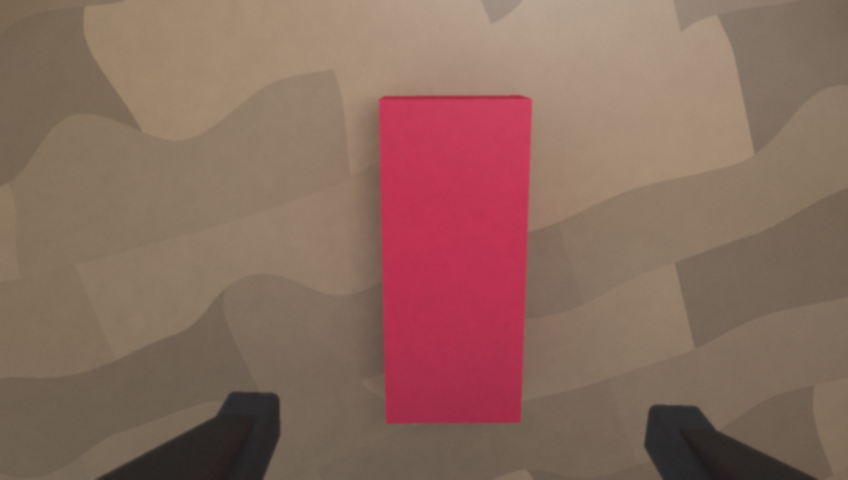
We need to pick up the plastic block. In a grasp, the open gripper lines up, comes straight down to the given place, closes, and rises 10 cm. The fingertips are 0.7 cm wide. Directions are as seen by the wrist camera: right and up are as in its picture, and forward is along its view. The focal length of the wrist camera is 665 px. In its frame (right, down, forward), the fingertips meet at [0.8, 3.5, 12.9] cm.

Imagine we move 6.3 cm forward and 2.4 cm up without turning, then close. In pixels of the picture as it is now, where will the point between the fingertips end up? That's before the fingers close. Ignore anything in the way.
[451, 278]

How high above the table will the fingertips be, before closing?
2.2 cm

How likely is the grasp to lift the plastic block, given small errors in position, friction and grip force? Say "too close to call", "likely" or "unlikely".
too close to call
